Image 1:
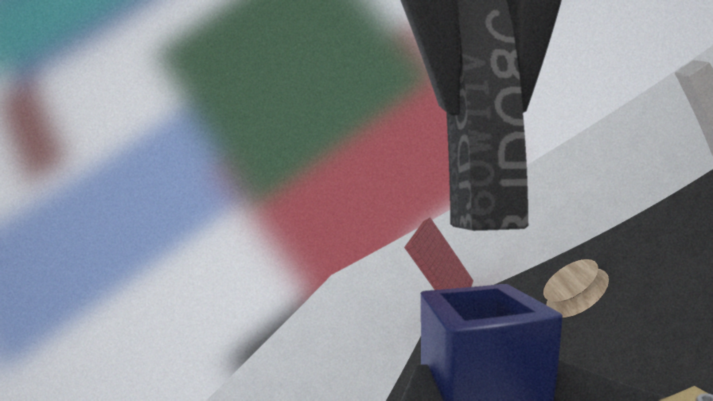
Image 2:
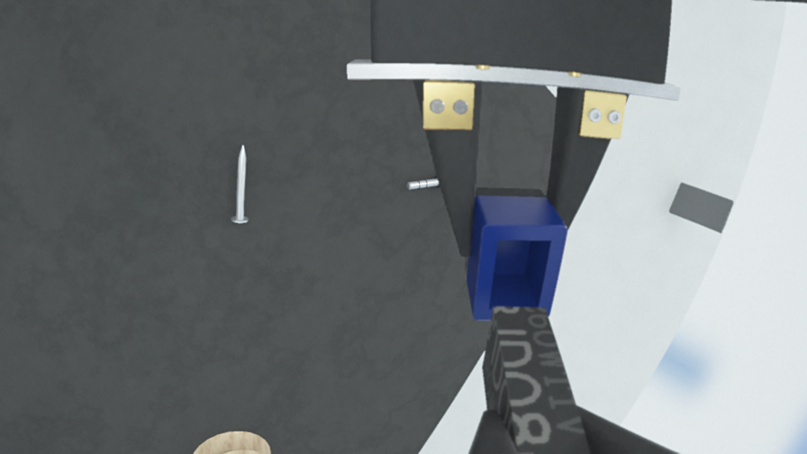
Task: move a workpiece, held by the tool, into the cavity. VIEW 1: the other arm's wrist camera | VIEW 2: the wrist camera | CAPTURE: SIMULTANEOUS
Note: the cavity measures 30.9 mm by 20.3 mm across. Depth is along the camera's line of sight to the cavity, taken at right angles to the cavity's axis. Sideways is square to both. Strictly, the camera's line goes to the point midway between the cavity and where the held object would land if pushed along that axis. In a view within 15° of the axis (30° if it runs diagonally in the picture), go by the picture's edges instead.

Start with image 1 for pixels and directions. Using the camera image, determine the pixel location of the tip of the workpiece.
[486, 228]
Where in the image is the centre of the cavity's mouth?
[483, 302]
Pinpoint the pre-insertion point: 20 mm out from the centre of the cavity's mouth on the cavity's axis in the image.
[483, 235]
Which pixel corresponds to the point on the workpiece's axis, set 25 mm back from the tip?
[483, 151]
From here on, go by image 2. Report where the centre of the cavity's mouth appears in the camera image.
[519, 276]
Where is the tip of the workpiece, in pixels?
[512, 337]
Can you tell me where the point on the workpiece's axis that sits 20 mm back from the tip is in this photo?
[520, 378]
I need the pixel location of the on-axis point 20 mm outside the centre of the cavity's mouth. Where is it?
[530, 308]
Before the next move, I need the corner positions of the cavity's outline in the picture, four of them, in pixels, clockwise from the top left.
[497, 239], [551, 240], [538, 308], [488, 309]
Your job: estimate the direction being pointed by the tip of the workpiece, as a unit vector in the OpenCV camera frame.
[0.05, -0.46, 0.89]
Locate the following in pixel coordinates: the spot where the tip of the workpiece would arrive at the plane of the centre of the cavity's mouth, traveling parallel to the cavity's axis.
[502, 301]
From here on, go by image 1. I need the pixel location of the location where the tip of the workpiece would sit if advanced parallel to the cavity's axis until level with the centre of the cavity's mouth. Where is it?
[486, 291]
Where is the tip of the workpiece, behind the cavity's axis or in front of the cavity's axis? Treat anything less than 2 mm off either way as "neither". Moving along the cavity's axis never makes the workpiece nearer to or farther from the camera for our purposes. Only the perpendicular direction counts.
Behind
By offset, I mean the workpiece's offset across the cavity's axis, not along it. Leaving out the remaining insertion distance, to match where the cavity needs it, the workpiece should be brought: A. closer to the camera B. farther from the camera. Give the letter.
A
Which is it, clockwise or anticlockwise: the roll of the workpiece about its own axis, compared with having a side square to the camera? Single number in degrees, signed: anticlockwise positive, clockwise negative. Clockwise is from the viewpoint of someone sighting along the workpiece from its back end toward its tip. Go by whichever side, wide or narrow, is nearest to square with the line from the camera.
17.7
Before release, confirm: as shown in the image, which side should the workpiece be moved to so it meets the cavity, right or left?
Left
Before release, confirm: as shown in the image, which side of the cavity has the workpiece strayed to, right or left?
Right
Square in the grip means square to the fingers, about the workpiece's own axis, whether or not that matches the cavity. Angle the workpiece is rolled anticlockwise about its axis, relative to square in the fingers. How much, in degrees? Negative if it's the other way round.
-1.3
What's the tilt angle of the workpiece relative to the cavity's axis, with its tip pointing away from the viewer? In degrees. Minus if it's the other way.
-1.5
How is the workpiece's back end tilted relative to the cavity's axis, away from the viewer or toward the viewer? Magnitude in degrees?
1.5° away
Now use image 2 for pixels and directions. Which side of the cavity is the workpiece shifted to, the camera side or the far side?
The far side, 9.1 mm.
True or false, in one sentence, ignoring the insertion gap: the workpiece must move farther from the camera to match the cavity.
False, it must not move farther from the camera.
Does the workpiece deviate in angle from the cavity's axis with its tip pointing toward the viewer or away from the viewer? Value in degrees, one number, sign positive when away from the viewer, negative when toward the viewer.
-0.4
